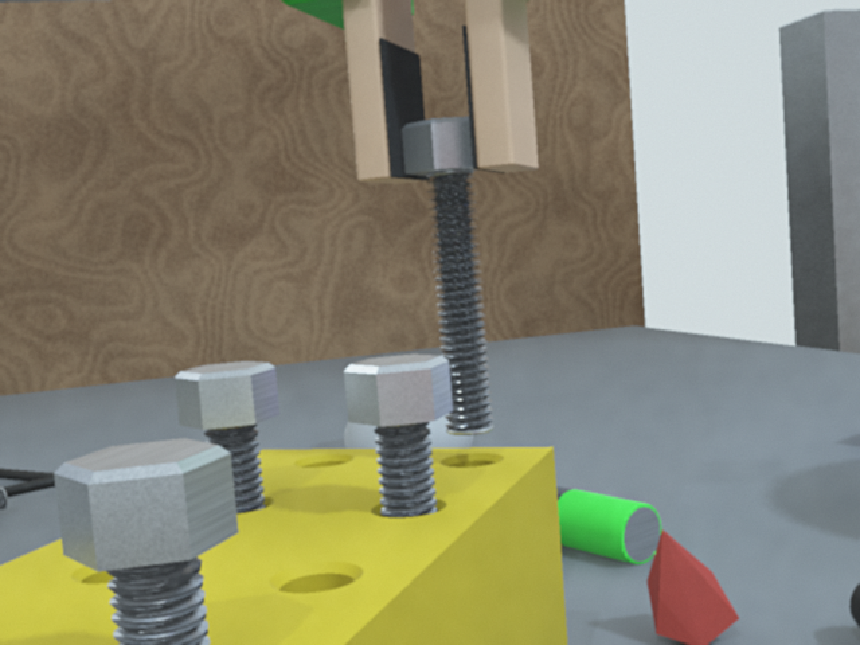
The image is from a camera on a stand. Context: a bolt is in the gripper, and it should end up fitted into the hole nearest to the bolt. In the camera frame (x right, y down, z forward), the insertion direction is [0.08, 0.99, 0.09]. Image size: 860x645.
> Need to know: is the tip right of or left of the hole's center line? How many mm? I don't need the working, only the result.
0 mm
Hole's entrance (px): (471,459)
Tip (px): (470,430)
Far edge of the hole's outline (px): (471,454)
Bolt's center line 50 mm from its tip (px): (450,183)
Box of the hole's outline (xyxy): [446, 454, 497, 465]
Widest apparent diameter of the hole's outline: 51 px
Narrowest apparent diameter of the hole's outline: 11 px
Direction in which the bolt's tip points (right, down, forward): [0.08, 0.99, 0.09]
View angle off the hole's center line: 77.7 degrees
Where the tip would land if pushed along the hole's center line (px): (472,459)
